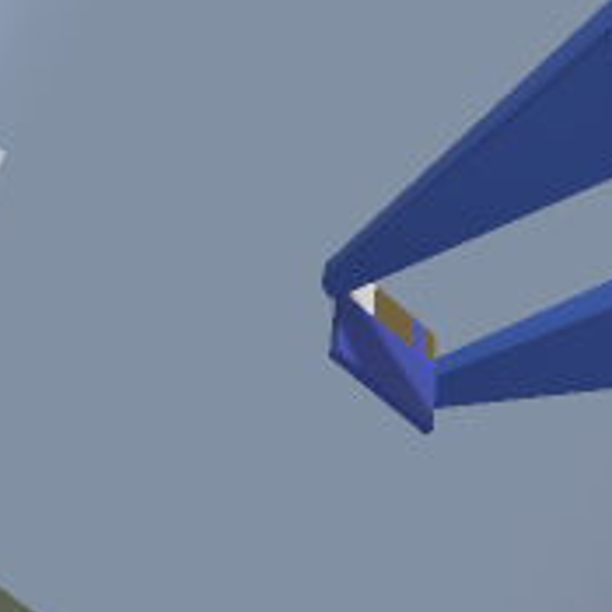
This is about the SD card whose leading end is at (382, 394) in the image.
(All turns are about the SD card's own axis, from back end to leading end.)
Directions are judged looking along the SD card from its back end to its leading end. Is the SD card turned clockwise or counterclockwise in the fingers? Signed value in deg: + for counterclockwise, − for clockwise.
-19.4
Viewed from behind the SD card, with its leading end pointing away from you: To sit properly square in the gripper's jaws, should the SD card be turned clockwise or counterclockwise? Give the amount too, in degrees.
19.4 degrees counterclockwise
